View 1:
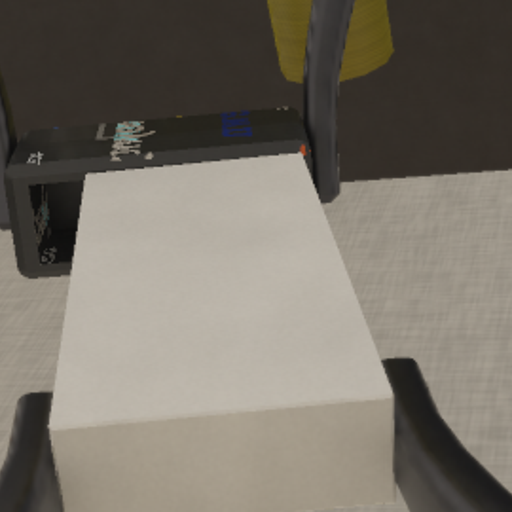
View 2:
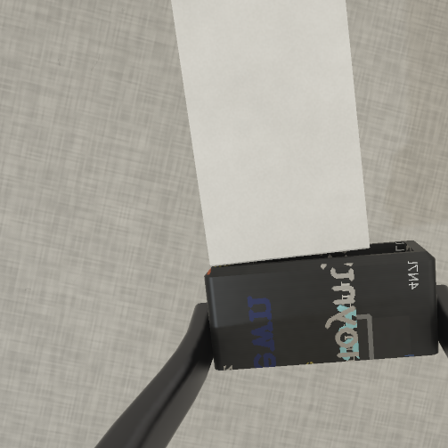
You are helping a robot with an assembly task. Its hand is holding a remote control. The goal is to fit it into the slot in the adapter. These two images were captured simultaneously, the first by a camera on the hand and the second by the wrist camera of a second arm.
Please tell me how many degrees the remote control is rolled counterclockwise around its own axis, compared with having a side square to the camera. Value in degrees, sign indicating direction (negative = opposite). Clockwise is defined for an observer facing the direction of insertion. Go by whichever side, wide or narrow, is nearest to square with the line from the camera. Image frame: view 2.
-3
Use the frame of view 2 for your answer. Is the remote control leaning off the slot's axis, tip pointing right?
yes
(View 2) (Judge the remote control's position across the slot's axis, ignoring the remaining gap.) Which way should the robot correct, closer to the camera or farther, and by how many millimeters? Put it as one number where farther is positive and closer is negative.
+3 mm
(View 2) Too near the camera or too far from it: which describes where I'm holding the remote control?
Too near the camera.
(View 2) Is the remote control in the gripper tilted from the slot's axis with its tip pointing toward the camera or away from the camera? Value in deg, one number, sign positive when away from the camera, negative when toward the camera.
-1
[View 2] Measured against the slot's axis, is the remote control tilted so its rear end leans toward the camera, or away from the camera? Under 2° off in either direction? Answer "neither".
neither
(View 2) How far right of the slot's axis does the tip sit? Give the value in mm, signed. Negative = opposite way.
-12
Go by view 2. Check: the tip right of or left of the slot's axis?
left
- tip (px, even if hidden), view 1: (196, 200)
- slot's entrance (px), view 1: (142, 216)
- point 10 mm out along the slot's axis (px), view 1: (140, 231)
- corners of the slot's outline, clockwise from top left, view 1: (28, 185), (247, 165), (253, 246), (40, 264)
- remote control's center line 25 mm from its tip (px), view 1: (201, 242)
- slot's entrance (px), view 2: (331, 252)
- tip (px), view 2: (290, 253)
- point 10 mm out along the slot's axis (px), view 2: (328, 219)
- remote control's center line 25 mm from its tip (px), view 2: (280, 168)
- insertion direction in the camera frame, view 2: [0.08, 0.98, 0.19]
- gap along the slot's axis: 1 mm
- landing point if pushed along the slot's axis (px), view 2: (290, 256)
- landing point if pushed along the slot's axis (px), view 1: (197, 199)
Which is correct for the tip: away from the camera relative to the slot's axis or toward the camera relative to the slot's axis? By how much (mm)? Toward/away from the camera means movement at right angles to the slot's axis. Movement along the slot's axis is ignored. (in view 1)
5 mm toward
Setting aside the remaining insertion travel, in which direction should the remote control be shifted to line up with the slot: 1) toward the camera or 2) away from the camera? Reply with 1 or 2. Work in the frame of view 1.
2
